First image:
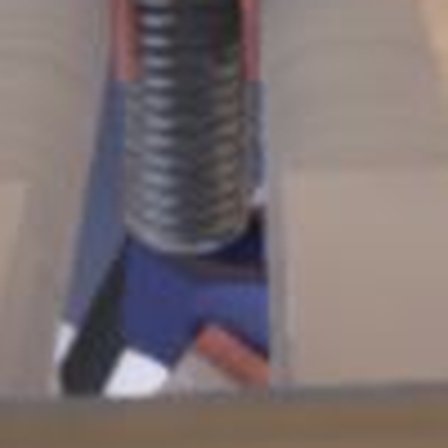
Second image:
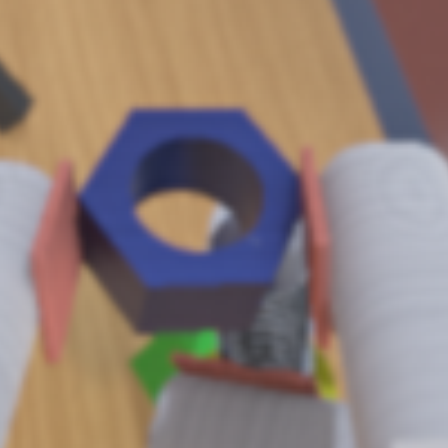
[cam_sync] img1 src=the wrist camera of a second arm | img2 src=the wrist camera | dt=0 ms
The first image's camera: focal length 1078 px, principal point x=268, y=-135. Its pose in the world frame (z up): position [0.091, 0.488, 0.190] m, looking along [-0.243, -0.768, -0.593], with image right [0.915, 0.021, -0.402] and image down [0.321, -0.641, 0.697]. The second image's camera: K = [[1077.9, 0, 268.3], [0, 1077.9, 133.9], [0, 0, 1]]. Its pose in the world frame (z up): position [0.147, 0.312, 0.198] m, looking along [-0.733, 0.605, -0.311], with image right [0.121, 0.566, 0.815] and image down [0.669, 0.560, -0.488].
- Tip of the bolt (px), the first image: x=187, y=217
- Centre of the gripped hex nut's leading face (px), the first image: x=238, y=238
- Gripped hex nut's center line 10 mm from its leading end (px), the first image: x=229, y=332
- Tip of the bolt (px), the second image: x=260, y=249
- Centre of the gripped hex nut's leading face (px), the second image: x=184, y=246
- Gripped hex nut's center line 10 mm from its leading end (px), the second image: x=198, y=192
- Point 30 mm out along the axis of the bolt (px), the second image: x=254, y=75
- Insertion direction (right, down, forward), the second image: [0.01, 0.57, 0.82]
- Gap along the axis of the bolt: 6.8 mm
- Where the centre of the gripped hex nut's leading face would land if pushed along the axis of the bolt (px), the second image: x=189, y=277
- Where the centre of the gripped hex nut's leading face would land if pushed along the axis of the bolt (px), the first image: x=239, y=180
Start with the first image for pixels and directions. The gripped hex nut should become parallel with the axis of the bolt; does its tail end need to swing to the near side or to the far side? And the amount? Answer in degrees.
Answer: Far side, 11 degrees
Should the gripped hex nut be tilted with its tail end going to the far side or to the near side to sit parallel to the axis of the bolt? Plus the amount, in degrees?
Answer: Far side, 11 degrees
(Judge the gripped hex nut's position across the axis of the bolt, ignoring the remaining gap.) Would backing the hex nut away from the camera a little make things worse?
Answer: Yes
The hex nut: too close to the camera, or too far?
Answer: Too far
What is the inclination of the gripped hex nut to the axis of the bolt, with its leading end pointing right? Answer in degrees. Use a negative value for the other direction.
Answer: 4
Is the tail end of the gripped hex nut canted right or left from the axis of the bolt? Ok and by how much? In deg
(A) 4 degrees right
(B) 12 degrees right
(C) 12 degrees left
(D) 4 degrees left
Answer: D
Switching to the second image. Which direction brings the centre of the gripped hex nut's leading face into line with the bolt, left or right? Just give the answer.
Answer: Right
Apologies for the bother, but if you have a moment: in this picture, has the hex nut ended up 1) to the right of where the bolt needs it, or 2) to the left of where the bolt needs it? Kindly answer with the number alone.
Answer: 2
